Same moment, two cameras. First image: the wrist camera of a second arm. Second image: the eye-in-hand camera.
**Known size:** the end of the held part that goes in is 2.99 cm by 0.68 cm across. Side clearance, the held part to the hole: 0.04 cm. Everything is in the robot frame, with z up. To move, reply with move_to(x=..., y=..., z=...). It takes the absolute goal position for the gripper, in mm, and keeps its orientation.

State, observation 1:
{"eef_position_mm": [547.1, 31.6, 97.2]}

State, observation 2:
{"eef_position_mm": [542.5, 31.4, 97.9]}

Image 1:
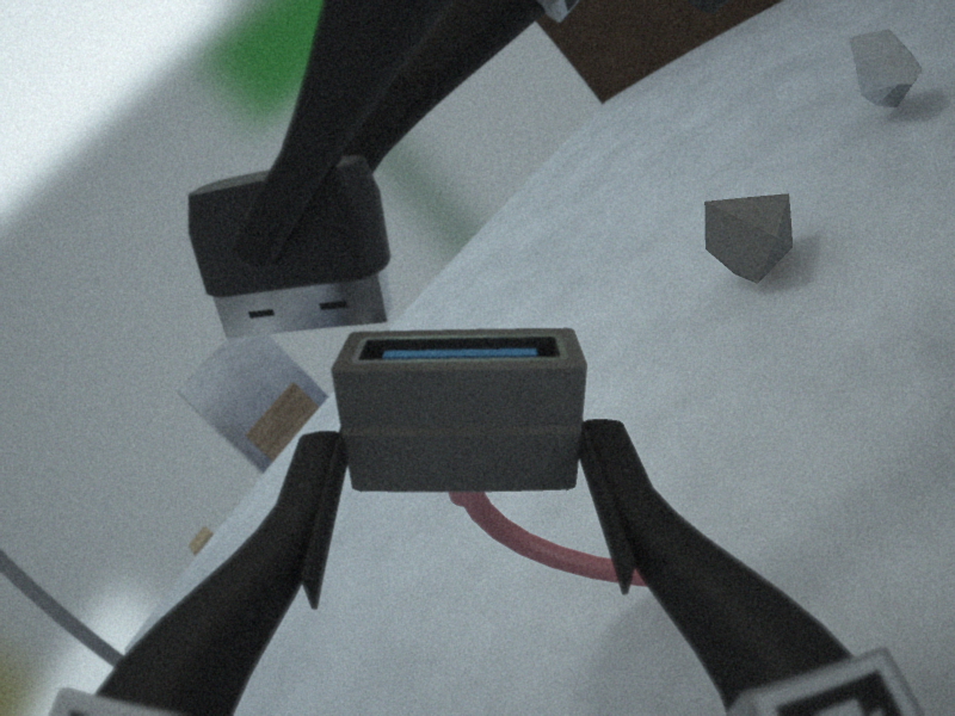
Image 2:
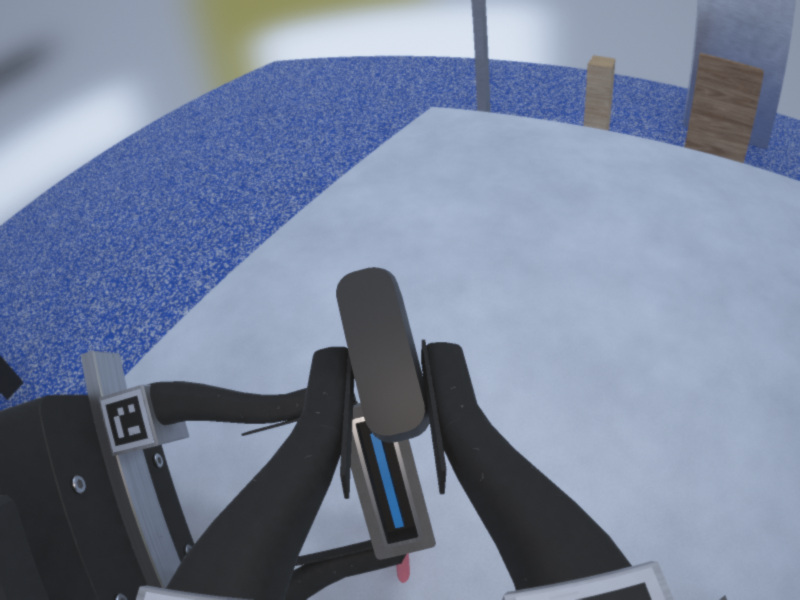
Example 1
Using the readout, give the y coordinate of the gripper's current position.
31.4 mm
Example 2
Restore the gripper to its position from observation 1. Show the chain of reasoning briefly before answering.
Now at [542.5, 31.4, 97.9]
Move by [4.6, 0.2, -0.7]
x: 542.5 + 4.6 = 547.1
y: 31.4 + 0.2 = 31.6
z: 97.9 - 0.7 = 97.2
Answer: move_to(x=547.1, y=31.6, z=97.2)
